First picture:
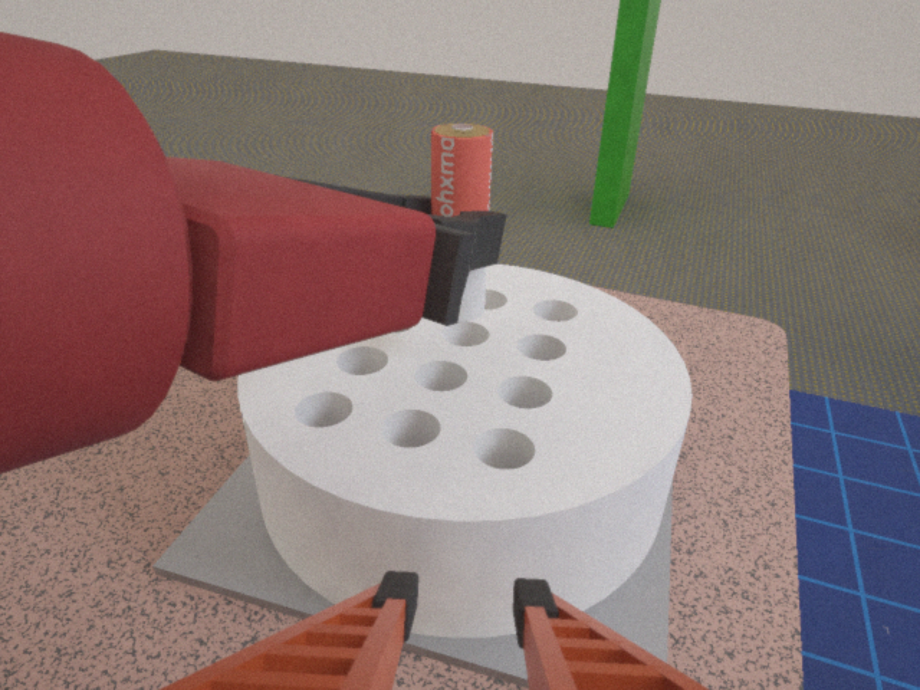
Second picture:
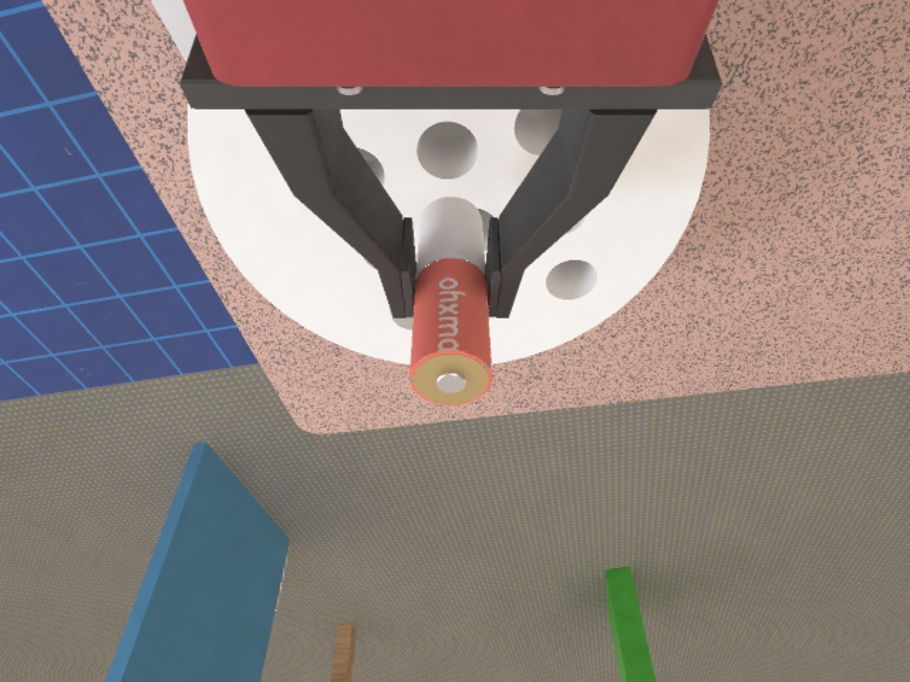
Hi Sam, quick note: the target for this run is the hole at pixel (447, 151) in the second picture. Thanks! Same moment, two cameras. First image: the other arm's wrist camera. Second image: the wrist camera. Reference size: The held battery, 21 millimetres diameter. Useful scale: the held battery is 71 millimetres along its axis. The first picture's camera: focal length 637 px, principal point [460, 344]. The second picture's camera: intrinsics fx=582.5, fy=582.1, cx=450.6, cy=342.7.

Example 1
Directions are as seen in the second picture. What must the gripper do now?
Shift the held battery 1.3 mm left and 13.9 mm toward the camera. Then slide it straight in.
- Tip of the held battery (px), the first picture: [458, 309]
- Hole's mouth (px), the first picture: [441, 375]
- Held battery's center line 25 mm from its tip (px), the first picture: [459, 252]
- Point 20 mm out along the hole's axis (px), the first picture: [441, 333]
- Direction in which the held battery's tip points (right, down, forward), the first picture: [-0.02, 0.85, 0.53]
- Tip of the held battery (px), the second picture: [451, 223]
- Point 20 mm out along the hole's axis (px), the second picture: [447, 180]
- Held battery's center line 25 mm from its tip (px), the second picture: [451, 269]
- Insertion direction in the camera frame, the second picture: [0.00, -0.71, 0.71]
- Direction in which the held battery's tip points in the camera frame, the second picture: [0.00, -0.71, 0.71]
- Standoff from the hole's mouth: 23.5 mm
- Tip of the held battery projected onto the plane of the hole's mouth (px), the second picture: [451, 187]
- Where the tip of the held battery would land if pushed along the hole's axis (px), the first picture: [457, 358]
